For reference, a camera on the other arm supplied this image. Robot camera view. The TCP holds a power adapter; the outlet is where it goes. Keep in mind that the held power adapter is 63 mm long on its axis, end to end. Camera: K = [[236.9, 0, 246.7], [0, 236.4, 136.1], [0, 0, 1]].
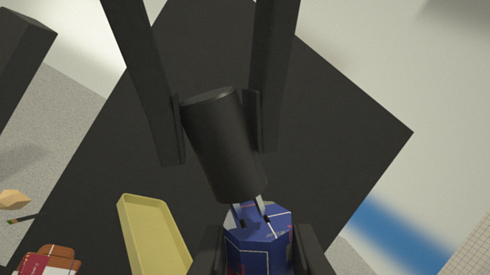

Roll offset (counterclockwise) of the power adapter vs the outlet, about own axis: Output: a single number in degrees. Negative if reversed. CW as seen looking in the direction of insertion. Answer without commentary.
-30.3
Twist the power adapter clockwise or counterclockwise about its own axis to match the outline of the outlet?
counterclockwise
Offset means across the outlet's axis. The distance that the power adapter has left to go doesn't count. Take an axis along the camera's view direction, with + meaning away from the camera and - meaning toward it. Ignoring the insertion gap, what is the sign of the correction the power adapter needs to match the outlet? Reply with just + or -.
+
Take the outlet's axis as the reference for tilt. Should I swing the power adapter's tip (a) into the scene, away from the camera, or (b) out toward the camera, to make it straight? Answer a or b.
b
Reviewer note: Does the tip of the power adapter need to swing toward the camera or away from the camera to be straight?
The tip needs to swing 5.7° toward the camera.
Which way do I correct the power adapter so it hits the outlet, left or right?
right
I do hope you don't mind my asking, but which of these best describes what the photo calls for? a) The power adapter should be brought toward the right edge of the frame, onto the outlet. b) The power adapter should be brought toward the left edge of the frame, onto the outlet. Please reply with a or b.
a
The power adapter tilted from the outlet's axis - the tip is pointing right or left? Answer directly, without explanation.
right
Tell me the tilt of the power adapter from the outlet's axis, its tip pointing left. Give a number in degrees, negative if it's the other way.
-14.8
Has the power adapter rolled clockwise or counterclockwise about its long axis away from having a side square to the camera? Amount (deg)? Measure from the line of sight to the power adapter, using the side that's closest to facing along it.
clockwise, 27.5 deg
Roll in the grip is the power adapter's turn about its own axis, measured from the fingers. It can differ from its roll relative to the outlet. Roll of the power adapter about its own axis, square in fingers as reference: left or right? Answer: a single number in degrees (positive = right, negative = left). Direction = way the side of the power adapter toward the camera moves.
-30.0
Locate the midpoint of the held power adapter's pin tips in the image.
(250,214)
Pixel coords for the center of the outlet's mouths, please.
(254,220)
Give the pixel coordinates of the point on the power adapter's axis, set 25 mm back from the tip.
(234,172)
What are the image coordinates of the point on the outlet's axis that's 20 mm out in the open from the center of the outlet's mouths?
(252,185)
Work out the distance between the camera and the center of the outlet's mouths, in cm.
13.0 cm
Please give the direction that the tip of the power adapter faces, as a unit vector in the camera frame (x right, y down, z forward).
[0.31, 0.89, 0.34]
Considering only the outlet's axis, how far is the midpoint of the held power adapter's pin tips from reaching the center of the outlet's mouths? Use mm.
5.7 mm
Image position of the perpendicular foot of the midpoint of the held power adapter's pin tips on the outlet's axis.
(253,211)
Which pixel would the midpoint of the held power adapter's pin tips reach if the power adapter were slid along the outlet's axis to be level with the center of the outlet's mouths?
(251,224)
